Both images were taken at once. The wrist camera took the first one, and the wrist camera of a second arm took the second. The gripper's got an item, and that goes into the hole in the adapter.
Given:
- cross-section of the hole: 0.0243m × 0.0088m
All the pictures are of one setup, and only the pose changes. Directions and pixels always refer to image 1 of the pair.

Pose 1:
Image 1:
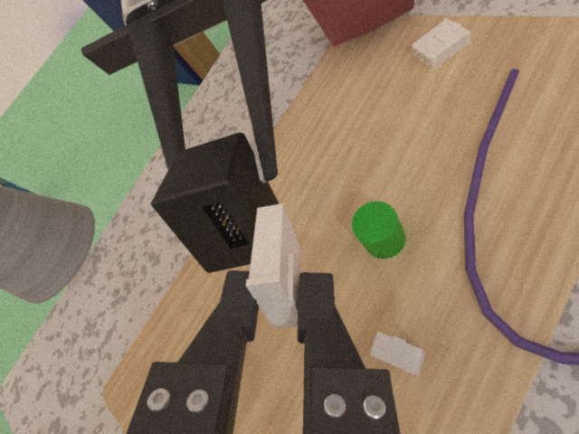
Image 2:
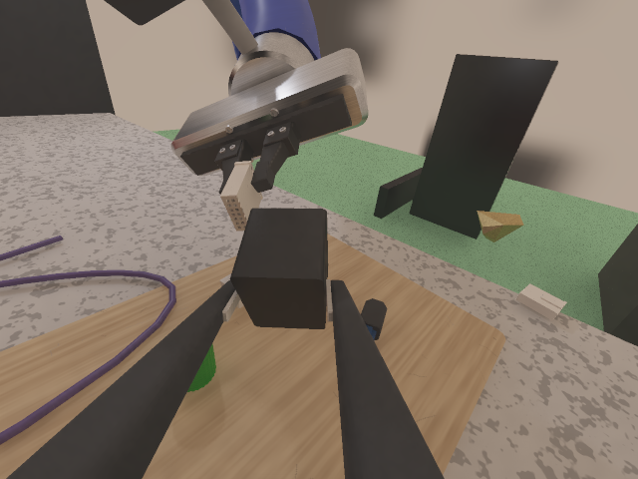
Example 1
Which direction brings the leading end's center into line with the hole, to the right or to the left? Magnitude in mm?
19.5 mm left
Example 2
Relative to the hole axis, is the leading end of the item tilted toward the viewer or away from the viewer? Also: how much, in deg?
4 degrees toward
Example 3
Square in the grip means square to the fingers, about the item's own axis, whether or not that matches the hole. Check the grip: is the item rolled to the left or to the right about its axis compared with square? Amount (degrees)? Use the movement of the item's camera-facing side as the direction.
14 degrees left

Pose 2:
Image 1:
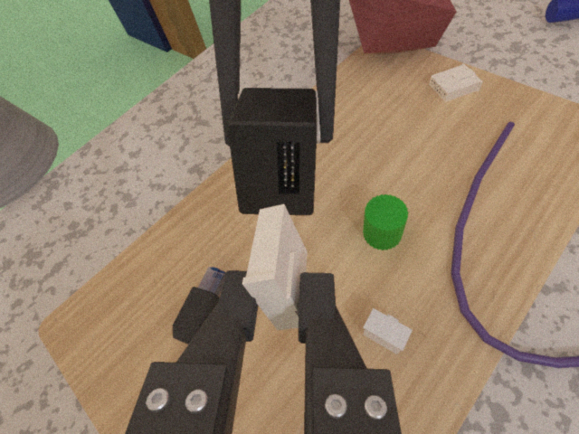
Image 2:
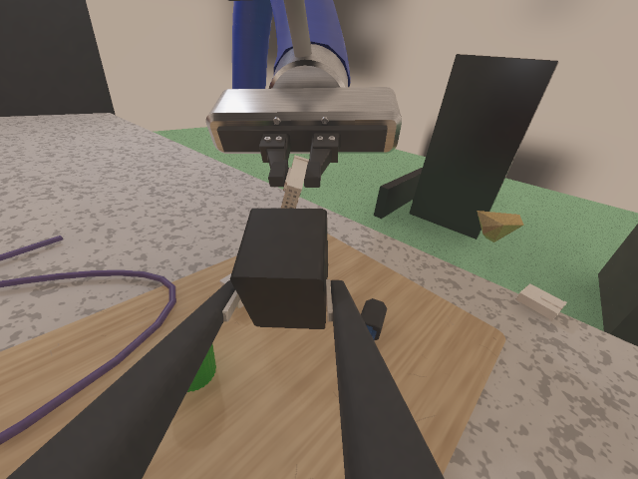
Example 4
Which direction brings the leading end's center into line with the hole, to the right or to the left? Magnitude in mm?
0.7 mm left
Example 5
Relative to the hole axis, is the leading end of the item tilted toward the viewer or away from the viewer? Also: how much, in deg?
4 degrees toward
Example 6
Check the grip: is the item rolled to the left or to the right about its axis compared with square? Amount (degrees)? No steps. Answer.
19 degrees left

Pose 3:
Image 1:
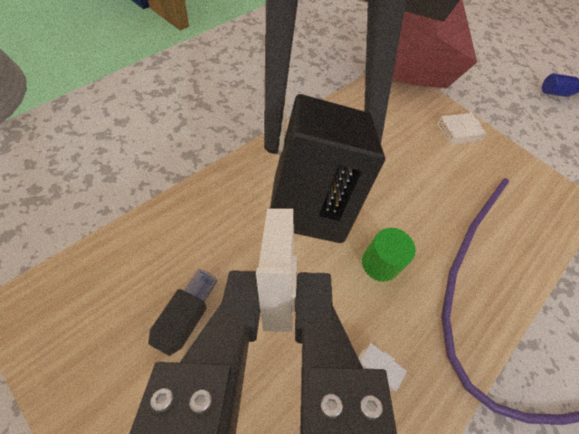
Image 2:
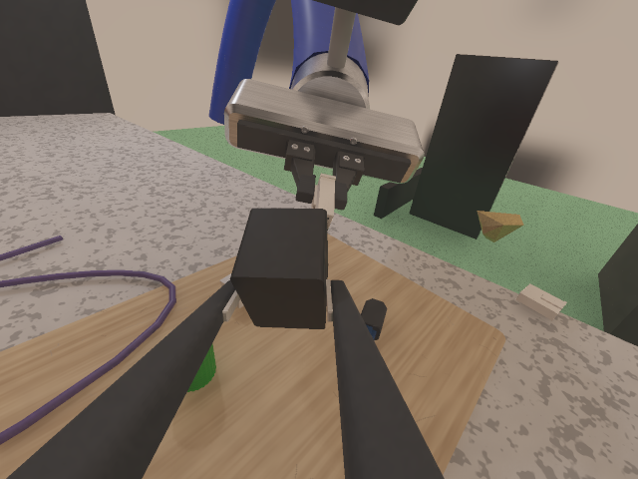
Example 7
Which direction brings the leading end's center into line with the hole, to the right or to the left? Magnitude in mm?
20.8 mm right
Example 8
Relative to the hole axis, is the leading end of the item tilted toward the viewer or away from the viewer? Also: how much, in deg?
3 degrees away
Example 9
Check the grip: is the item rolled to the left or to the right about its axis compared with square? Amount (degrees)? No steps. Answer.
1 degree left

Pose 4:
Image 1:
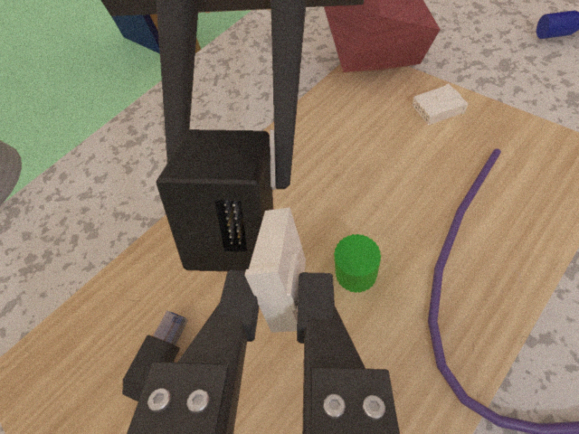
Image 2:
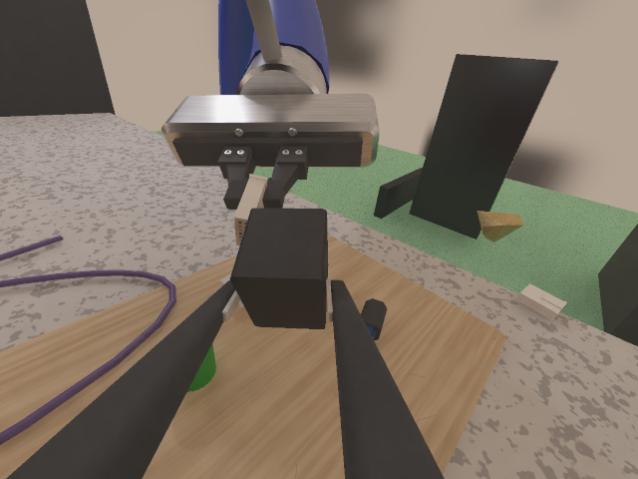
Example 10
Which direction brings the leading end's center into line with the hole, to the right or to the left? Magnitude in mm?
19.4 mm left
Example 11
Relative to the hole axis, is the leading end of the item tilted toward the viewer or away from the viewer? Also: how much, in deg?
2 degrees away
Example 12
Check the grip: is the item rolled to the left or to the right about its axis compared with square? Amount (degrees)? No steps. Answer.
14 degrees left

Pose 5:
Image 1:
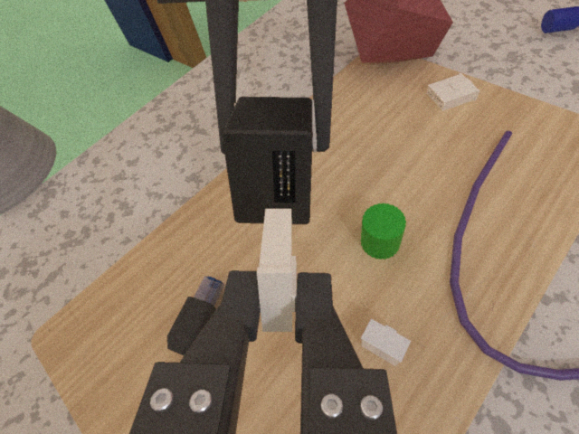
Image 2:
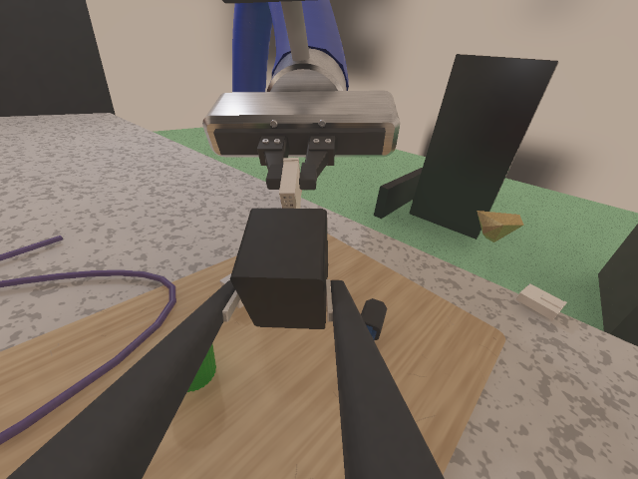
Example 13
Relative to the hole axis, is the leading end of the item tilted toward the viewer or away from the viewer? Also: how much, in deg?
2 degrees away
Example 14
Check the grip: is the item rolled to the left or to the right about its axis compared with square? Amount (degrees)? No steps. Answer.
0 degrees
